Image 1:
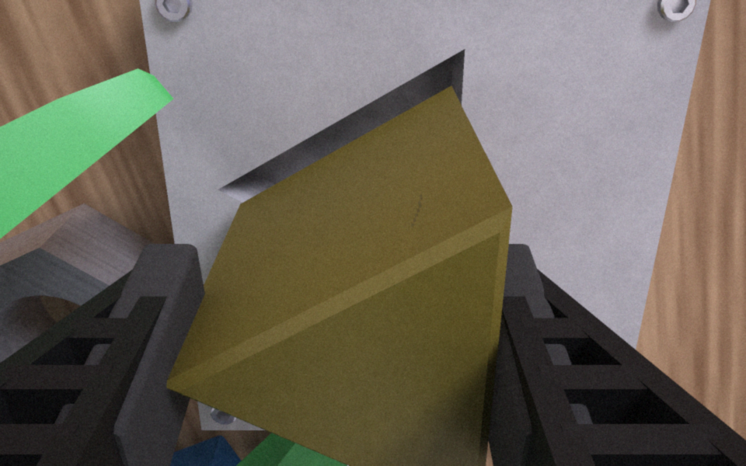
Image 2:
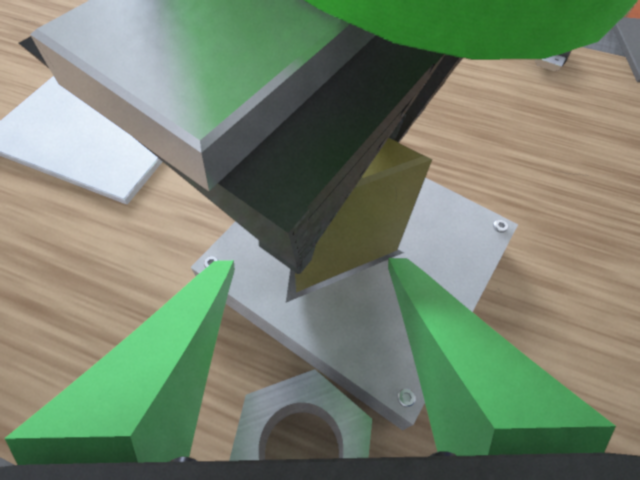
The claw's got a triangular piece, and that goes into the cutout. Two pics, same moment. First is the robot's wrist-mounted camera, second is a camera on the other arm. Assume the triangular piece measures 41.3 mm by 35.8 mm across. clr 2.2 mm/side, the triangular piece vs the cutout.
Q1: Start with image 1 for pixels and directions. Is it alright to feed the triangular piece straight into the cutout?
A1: Yes. It's lined up and straight, so guide it straight in.
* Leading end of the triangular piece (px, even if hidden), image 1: (376, 201)
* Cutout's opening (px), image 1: (376, 189)
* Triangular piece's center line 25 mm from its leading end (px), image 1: (378, 269)
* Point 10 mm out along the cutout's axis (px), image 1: (377, 212)
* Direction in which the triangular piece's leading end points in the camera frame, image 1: [0.00, -0.43, 0.90]
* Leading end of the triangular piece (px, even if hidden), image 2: (333, 246)
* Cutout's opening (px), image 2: (330, 246)
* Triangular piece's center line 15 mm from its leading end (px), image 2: (336, 224)
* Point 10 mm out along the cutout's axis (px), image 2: (331, 232)
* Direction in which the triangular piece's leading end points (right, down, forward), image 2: [-0.02, 0.51, 0.86]
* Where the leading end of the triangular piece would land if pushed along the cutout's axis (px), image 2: (333, 248)
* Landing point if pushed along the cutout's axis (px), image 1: (376, 197)
